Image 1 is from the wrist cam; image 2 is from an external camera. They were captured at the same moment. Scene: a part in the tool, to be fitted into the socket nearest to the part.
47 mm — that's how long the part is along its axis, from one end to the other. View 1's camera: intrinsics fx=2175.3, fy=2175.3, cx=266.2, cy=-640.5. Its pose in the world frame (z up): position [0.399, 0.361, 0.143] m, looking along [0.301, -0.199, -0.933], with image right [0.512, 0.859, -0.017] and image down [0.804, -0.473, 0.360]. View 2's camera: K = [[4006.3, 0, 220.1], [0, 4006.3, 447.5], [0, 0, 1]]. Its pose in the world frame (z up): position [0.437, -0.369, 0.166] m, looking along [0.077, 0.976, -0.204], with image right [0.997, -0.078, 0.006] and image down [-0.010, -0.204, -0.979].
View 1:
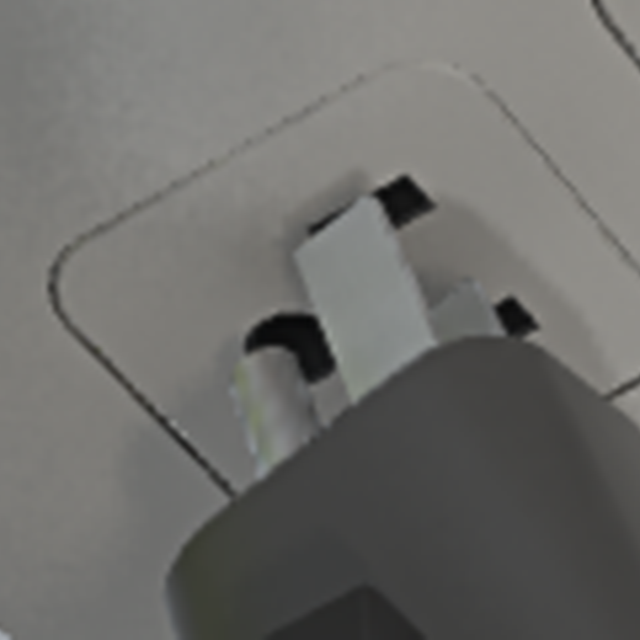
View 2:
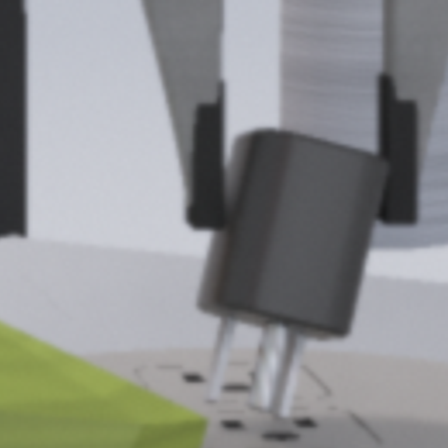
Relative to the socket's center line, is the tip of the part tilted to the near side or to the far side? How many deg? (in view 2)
Near side, 14°
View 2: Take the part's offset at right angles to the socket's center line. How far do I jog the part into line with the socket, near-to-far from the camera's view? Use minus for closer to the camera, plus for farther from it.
+1 mm
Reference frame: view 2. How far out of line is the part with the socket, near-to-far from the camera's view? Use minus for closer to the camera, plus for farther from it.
-1 mm
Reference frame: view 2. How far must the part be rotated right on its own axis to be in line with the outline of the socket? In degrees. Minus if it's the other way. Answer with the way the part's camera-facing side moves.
-1
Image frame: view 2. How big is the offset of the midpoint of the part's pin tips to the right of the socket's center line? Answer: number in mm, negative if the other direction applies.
-4
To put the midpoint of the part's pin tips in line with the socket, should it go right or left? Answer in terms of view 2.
Right
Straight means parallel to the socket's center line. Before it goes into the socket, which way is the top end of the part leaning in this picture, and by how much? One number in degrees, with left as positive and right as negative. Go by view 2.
-12°
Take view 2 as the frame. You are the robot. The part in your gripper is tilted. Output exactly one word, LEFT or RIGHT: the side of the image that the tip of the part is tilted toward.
LEFT
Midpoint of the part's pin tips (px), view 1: [328, 313]
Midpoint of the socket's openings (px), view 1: [362, 312]
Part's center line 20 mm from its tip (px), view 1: [438, 586]
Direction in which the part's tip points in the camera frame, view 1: [-0.30, -0.43, 0.86]
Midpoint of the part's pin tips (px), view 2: [251, 410]
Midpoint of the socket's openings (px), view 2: [274, 429]
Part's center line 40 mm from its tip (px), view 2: [302, 185]
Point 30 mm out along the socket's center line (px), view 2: [275, 257]
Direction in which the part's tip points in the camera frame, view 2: [-0.22, 0.97, -0.04]
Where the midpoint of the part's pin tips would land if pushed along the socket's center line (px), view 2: [251, 430]
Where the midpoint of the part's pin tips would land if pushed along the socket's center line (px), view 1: [328, 274]
